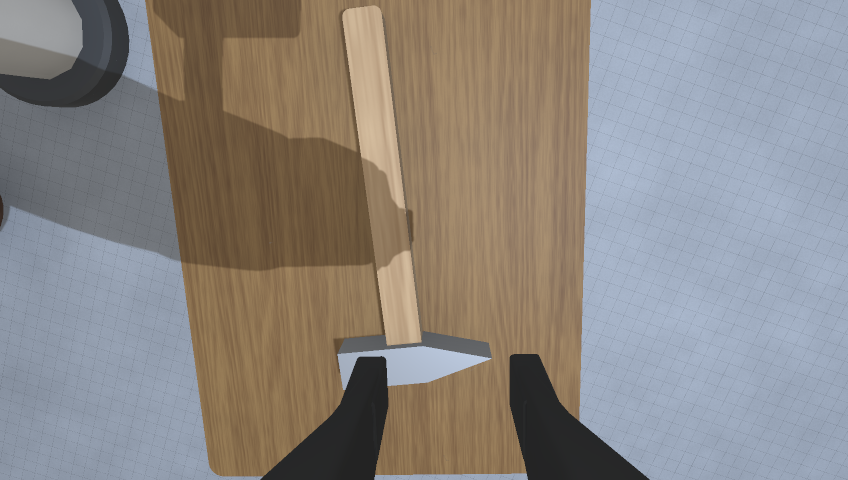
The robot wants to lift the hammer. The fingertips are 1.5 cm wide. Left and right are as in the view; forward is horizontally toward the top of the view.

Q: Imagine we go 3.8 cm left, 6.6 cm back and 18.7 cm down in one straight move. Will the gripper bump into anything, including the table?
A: Yes
